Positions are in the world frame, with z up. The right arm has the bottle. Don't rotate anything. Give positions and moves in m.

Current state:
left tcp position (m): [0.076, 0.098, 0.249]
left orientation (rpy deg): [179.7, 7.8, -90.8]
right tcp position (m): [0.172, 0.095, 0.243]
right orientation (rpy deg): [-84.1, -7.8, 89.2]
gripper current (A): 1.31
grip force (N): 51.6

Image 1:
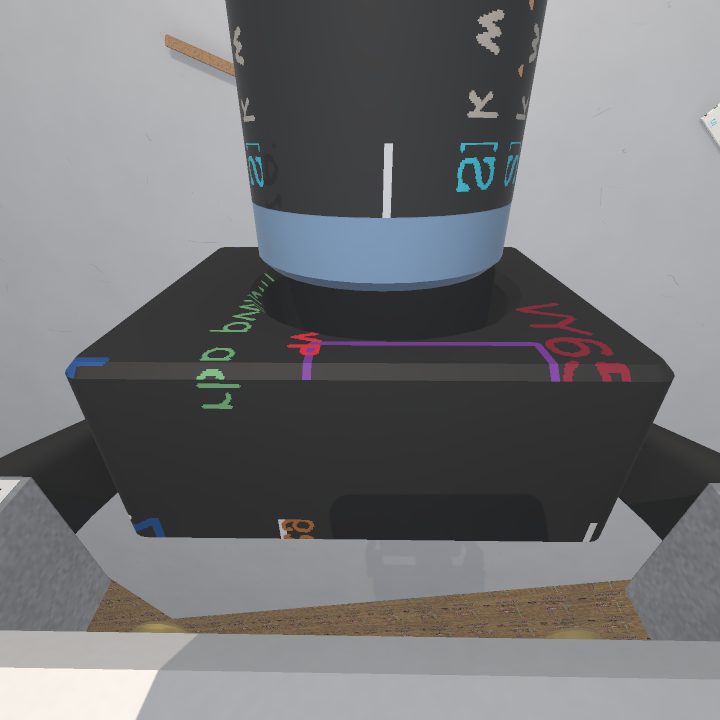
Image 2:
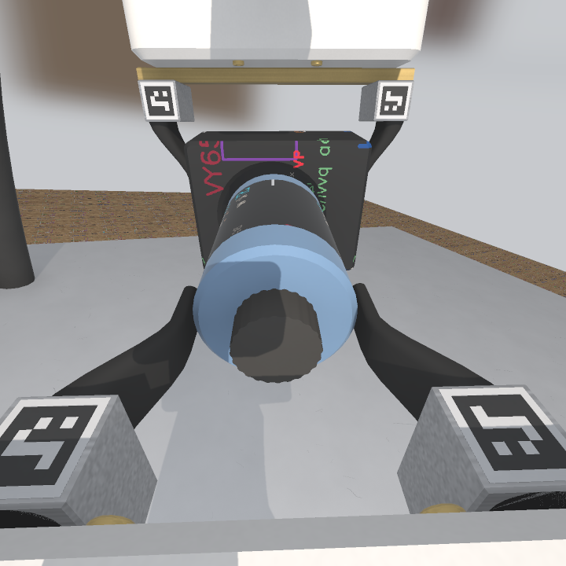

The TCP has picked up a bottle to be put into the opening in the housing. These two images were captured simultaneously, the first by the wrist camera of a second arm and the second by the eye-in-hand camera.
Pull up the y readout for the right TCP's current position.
0.095

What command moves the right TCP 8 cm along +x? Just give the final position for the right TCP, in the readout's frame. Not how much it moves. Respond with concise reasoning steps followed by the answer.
Now at [0.172, 0.095, 0.243]
Move by [0.080, 0.000, 0.000]
x: 0.172 + 0.080 = 0.252
y: 0.095 + 0.000 = 0.095
z: 0.243 + 0.000 = 0.243
So: [0.252, 0.095, 0.243]
